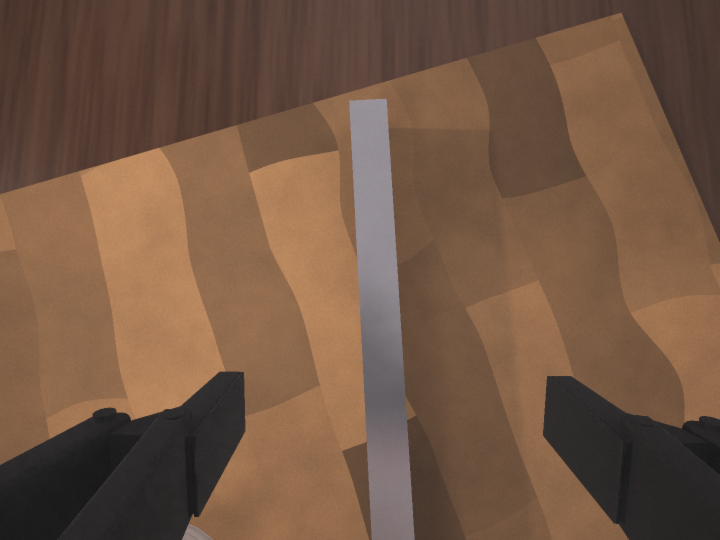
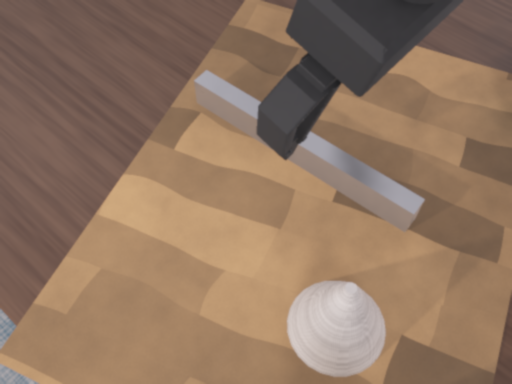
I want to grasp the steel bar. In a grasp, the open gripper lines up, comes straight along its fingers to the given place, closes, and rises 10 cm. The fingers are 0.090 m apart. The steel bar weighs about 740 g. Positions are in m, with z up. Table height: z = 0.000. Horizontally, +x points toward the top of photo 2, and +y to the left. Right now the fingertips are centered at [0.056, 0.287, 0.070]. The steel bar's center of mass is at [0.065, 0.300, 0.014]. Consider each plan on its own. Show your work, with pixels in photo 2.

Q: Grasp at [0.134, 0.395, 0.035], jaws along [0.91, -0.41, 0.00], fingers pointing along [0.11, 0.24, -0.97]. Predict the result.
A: Open fingertips: [158, 102] and [209, 32]
Their height above the table: 0.035 m
Way in: clear.
Between the pads: nothing. They close 0.020 m to the side of it.
Answer: The fingers miss it, and close on air.

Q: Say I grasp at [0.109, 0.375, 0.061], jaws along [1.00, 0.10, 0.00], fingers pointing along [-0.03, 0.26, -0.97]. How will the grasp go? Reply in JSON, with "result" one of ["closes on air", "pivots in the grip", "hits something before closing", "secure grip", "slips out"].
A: Open fingertips: [203, 26] and [209, 108]
Their height above the table: 0.061 m
Way in: clear.
Between the pads: nothing. They close 0.032 m short of it.
Answer: {"result": "closes on air"}

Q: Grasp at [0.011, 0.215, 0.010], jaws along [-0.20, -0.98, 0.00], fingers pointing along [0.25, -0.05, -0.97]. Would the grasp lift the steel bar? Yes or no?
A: Open fingertips: [354, 195] and [473, 216]
Their height above the table: 0.010 m
Way in: a finger hits the steel bar at [358, 180].
Answer: No

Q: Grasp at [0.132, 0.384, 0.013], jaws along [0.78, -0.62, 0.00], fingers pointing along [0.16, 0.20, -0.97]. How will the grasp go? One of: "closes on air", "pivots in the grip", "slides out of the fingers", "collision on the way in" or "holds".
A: Open fingertips: [165, 116] and [233, 58]
Their height above the table: 0.013 m
Way in: clear.
The fingers overlap it by 0.017 m from their tips.
Width at the pads: 0.016 m
Once gripped, the pads press on it head-on.
Weight: about 740 g
Center of mass: [299, 146]
That's more twist than the pads can resist.
Answer: pivots in the grip

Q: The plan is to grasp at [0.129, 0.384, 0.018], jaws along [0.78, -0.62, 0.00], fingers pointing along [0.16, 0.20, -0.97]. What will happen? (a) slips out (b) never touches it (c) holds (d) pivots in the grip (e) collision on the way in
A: Open fingertips: [164, 115] and [233, 56]
Their height above the table: 0.018 m
Way in: clear.
The fingers overlap it by 0.013 m from their tips.
Width at the pads: 0.016 m
Once gripped, the pads press on it head-on.
Weight: about 740 g
Center of mass: [299, 146]
That's more twist than the pads can resist.
Answer: d

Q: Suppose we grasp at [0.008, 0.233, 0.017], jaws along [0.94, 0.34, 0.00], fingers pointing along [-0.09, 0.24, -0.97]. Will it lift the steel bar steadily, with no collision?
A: Open fingertips: [364, 158] and [421, 255]
Their height above the table: 0.017 m
Way in: clear.
The fingers overlap it by 0.014 m from their tips.
Width at the pads: 0.047 m
Once gripped, the pads press on it about 20° from head-on.
Weight: about 740 g
Center of mass: [299, 146]
That's more twist than the pads can resist.
Answer: No.
